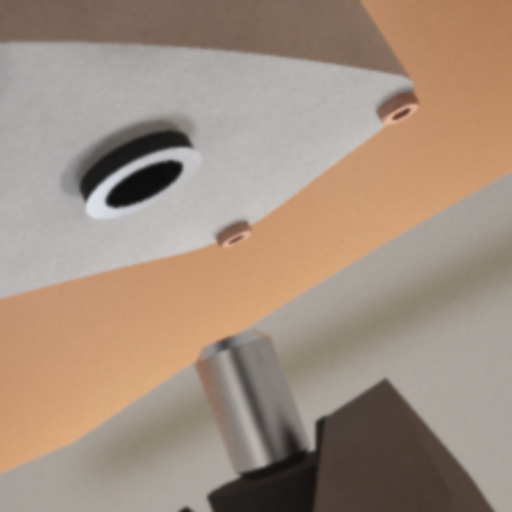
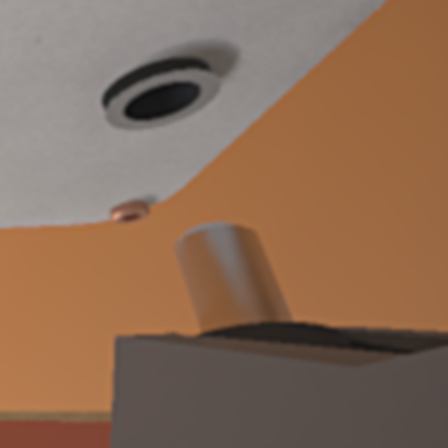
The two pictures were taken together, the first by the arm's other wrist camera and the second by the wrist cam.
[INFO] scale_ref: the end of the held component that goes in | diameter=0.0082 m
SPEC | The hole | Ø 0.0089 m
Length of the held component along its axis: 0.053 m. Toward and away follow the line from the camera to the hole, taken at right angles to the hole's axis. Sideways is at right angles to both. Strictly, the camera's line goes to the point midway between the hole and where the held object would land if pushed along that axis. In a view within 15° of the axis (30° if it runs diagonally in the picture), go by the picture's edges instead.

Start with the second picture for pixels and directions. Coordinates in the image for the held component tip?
(211, 234)
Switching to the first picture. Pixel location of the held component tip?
(228, 339)
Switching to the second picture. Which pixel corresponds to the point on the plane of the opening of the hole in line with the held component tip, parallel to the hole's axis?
(152, 107)
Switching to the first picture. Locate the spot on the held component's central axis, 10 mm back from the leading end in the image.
(262, 432)
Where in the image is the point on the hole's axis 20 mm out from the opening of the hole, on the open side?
(230, 354)
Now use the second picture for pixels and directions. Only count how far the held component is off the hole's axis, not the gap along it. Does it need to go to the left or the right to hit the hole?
right
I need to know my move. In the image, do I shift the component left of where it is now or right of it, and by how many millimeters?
Right of it, 1 mm
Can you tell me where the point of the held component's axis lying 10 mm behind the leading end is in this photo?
(241, 313)
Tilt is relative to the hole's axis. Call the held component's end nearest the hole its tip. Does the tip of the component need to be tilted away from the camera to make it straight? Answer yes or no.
no
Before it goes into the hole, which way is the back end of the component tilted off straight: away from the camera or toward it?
The back end is tilted 6.5° toward the camera.
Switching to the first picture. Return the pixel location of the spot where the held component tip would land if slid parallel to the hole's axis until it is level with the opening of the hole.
(150, 185)
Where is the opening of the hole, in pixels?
(144, 184)
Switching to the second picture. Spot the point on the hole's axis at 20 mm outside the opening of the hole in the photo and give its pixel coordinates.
(227, 241)
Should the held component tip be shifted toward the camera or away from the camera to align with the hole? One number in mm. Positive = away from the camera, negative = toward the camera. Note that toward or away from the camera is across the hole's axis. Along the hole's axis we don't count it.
-1
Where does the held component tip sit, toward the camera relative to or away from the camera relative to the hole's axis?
Away
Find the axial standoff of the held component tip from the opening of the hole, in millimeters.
18 mm
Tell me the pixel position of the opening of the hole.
(161, 101)
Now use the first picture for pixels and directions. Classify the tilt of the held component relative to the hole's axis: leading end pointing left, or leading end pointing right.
Right
